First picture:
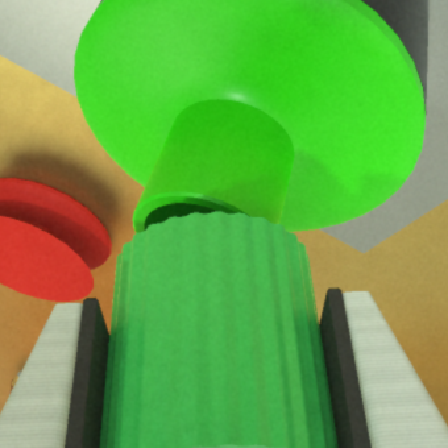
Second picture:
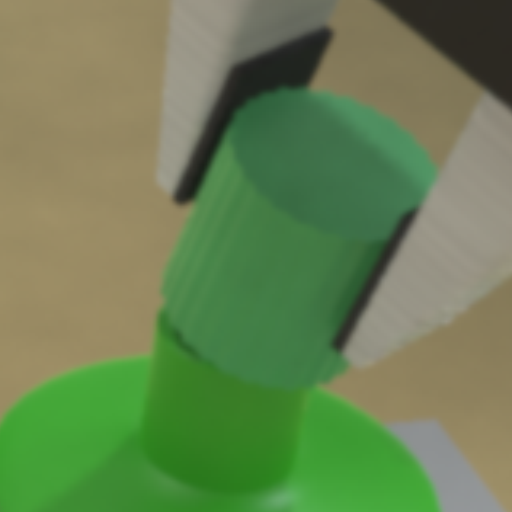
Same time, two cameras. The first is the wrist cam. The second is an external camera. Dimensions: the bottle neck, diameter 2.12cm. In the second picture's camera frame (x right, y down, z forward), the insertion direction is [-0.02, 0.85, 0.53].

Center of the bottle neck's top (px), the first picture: [200, 241]
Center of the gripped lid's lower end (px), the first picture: [212, 268]
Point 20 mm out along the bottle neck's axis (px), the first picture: [157, 372]
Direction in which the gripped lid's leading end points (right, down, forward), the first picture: [-0.04, -0.73, 0.68]
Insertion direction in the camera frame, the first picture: [0.24, -0.69, 0.68]
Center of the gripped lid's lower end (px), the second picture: [260, 310]
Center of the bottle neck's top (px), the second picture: [237, 326]
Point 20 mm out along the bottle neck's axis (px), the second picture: [260, 195]
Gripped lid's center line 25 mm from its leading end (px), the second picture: [330, 173]
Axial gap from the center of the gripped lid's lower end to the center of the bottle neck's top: 4.0 mm
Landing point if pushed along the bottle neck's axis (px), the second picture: [255, 336]
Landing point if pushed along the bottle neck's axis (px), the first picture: [219, 245]
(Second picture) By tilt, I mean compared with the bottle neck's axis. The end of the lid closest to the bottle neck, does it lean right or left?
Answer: It leans left.
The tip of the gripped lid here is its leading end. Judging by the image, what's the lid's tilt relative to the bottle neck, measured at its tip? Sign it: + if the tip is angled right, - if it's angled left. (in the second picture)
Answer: -12°
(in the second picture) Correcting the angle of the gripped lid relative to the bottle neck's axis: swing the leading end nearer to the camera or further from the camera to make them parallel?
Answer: Nearer
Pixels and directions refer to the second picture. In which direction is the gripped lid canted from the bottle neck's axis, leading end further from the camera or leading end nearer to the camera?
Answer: Further
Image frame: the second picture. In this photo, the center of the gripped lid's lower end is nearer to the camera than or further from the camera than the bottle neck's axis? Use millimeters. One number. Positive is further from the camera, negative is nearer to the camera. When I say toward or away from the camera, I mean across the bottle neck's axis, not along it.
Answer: -1.6
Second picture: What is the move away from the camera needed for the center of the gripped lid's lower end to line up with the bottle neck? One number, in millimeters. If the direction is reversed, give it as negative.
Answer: +1.6
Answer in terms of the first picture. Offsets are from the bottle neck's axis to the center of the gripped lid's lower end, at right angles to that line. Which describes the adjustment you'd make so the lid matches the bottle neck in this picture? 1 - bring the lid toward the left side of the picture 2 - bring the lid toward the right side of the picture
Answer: 1
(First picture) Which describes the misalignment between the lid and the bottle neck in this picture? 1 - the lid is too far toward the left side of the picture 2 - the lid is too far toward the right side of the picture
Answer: 2
